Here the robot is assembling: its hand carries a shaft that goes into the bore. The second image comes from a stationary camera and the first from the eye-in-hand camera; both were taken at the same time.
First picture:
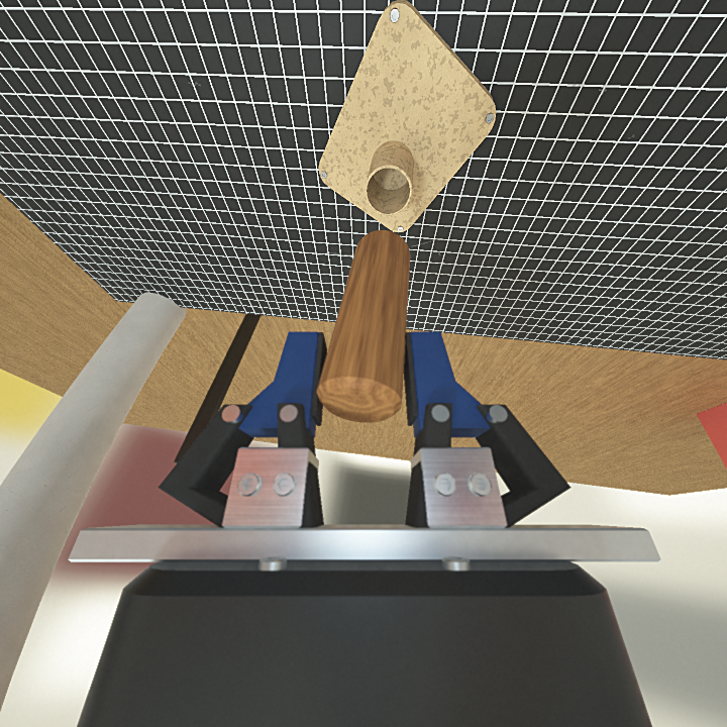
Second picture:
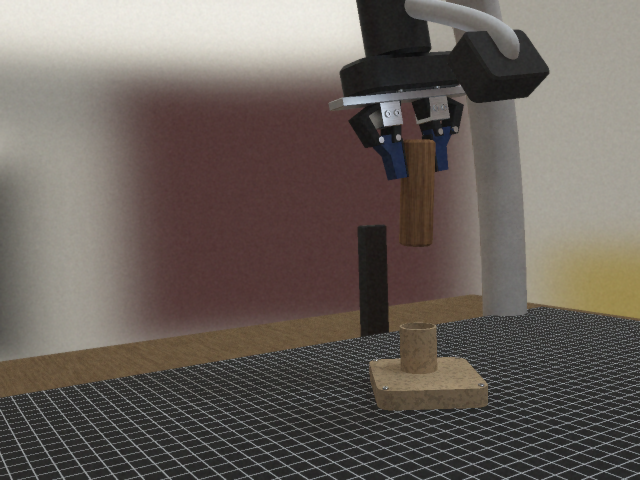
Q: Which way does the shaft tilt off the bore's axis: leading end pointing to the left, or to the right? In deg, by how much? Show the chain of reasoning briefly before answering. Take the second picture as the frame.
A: Leading end at (415, 245)
50 mm back along its center line: (417, 176)
If it were straight, that would be at (414, 176)
The difference has a component of 3.4 px to the right
At about 1.39 px/mm, that's 3.4 / 1.39 = 2.4 mm
Its back end leans asin(2.4 / 50) = 3° that way, so its leading end points to the left
So: left, 3 degrees
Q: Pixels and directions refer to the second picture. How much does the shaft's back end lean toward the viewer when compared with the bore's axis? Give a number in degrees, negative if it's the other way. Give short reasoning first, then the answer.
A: If it were straight, the shaft would be seen about 86° from end-on
It's seen about 83° from end-on
Its back end leans 86 - 83 = 3° toward the viewer, so its leading end points away from the viewer
So: +3
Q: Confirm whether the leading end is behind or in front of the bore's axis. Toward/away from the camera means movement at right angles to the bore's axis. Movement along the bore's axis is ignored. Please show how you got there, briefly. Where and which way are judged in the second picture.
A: The second picture: leading end at (415, 245), bore at (417, 325)
The first picture: leading end at (382, 254), bore at (388, 192)
Let g be the gap along the axis, d the offset away from the second picture's camera, and s the offset to the right in the second picture
s ≈ -0.2 mm
In the second picture it looks 58.9 mm out along the axis: 0.98 g + 0.19 d = 58.9
In the first picture it looks 23.6 mm out along the axis: 0.43 g + 0.75 d - 0.5 s = 23.6
Solving: g = 60.8 mm, d = -3.5 mm
So: in front
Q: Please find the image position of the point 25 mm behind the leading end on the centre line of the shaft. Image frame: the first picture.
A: (377, 290)
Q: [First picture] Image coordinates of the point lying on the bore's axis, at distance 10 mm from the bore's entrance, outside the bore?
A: (386, 201)
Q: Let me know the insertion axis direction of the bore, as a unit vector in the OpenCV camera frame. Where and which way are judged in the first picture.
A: [0.13, -0.84, 0.53]
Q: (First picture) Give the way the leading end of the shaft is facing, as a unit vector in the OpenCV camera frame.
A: [0.13, -0.80, 0.59]
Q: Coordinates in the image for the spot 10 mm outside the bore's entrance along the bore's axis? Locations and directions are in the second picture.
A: (417, 312)
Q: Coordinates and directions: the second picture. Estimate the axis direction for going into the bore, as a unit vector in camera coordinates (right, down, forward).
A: [0.03, 1.00, 0.06]
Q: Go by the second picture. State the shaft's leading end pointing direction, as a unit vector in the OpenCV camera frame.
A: [-0.01, 0.99, 0.12]
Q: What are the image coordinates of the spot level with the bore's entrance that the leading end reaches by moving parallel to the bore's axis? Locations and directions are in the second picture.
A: (417, 326)
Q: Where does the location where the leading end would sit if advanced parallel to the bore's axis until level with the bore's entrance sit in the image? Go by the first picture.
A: (392, 187)
